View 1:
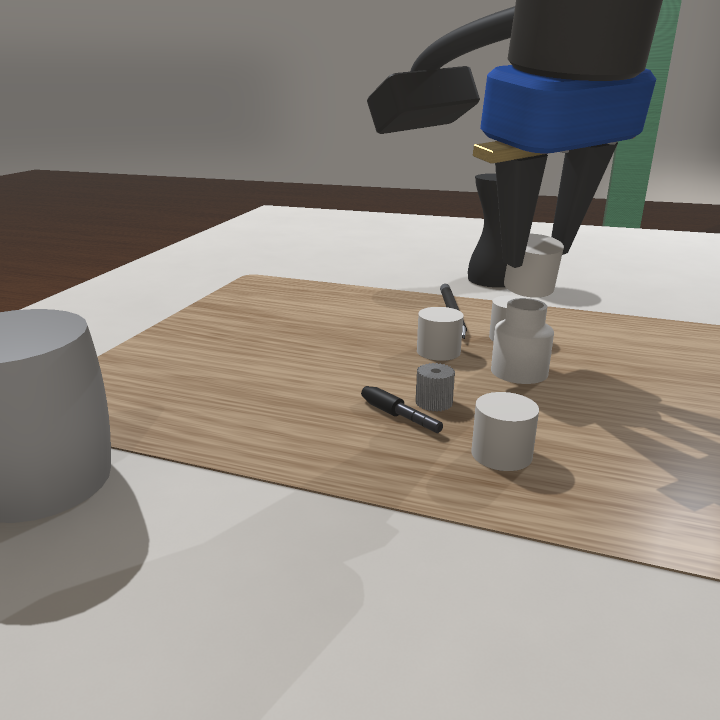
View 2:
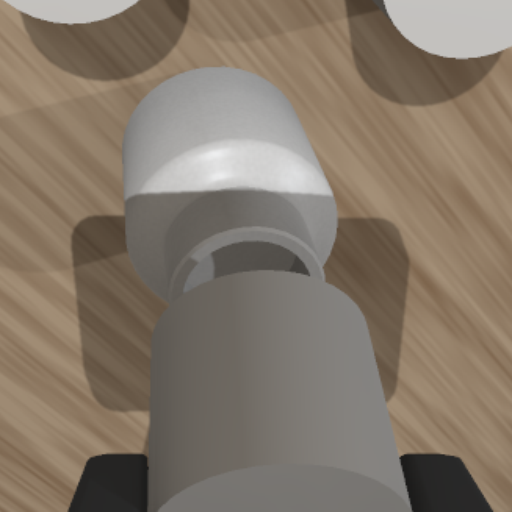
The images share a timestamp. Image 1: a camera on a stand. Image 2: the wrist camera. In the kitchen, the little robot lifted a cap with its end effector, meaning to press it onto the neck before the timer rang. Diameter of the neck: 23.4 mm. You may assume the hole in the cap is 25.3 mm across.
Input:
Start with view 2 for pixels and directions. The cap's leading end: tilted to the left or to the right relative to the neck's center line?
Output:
right

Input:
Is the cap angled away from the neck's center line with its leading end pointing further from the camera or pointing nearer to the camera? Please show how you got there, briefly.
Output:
If it were straight, the cap would be seen about 43° from end-on
It's seen about 51° from end-on
Its tail end leans 51 - 43 = 8° further from the camera, so its leading end points nearer to the camera
Answer: nearer
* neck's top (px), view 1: (527, 304)
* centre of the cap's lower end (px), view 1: (528, 286)
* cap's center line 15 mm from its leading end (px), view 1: (533, 262)
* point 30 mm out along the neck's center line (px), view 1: (533, 255)
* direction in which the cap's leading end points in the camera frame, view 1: [-0.02, 0.83, 0.55]
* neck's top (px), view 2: (247, 294)
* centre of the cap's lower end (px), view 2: (259, 344)
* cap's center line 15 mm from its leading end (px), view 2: (269, 443)
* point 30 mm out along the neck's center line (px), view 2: (286, 456)
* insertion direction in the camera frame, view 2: [-0.08, -0.46, 0.88]
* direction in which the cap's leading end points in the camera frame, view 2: [-0.01, -0.60, 0.80]
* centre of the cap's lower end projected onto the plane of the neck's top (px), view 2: (246, 293)
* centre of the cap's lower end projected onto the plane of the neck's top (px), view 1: (526, 304)

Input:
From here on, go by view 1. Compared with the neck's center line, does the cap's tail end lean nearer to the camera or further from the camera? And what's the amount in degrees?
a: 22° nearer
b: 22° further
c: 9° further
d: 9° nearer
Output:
d

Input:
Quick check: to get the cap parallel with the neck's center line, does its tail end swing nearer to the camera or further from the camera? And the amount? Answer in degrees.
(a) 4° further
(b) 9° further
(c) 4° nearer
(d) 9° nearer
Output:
b
